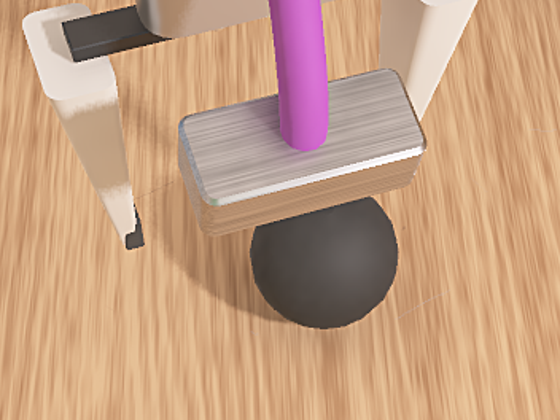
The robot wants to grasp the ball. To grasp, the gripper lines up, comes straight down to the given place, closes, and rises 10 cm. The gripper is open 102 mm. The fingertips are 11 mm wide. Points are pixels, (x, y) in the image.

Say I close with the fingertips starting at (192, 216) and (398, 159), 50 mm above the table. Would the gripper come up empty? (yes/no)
yes
